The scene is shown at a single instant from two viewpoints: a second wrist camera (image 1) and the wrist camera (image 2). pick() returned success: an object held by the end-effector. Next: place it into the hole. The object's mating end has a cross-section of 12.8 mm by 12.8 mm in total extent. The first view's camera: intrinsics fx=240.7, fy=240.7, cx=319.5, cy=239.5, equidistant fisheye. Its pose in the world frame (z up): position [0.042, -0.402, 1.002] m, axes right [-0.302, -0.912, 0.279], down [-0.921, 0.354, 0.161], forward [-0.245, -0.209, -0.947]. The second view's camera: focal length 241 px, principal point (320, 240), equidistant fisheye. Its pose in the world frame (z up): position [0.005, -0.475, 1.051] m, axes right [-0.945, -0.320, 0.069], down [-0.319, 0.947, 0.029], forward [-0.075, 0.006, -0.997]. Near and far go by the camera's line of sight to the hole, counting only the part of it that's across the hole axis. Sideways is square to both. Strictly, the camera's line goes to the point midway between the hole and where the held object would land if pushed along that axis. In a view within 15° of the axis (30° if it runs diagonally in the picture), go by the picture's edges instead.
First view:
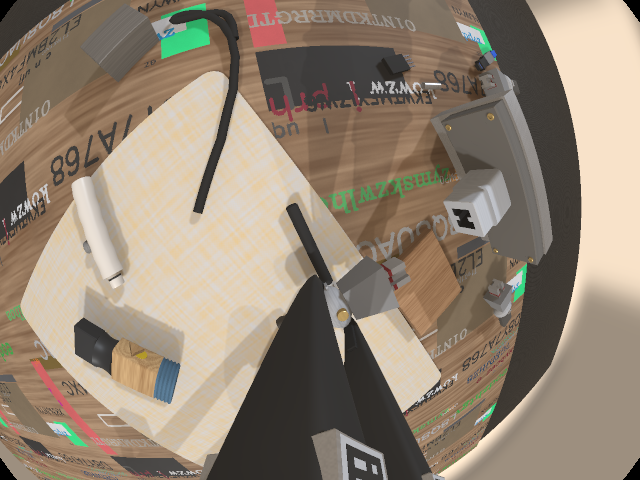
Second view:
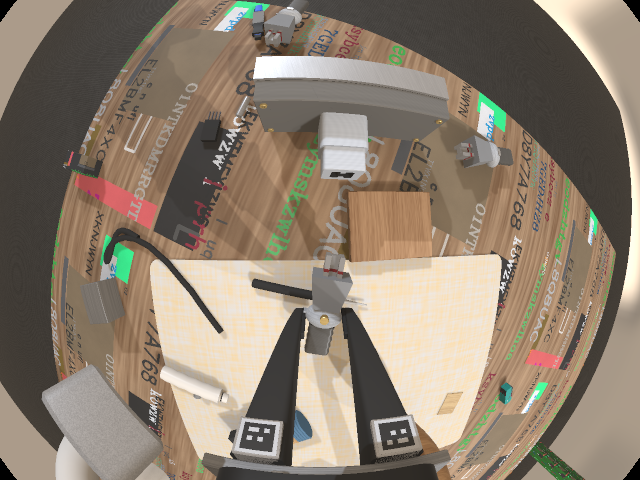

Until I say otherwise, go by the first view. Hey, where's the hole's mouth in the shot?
(463, 218)
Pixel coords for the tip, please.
(402, 268)
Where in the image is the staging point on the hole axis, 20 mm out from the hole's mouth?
(446, 237)
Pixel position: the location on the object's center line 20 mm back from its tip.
(373, 285)
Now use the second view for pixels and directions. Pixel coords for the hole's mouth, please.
(341, 175)
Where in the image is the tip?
(335, 254)
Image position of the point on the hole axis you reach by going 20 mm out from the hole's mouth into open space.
(341, 204)
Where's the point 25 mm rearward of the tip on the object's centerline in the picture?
(329, 289)
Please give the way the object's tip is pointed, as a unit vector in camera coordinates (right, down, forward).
[0.17, -0.97, -0.14]
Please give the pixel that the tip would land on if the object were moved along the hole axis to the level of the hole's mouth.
(336, 176)
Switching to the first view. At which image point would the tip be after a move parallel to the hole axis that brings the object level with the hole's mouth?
(455, 214)
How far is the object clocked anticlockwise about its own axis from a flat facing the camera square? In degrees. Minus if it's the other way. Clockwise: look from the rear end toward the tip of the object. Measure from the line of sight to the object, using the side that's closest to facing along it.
-28
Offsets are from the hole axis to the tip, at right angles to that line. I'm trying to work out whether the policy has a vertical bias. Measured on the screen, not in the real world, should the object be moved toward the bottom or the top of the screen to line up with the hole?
Bottom
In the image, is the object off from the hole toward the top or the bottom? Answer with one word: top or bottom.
top
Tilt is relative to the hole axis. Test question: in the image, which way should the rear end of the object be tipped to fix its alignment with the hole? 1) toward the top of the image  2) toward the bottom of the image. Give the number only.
2
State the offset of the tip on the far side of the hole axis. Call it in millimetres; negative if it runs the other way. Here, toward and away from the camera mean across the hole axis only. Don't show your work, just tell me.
3.0
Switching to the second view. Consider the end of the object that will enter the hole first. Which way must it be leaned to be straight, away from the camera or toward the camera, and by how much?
Away from the camera, 6°
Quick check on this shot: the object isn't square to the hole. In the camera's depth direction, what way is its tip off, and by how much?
Toward the camera, 6°
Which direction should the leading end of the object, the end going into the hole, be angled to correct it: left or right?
left
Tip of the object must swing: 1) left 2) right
1
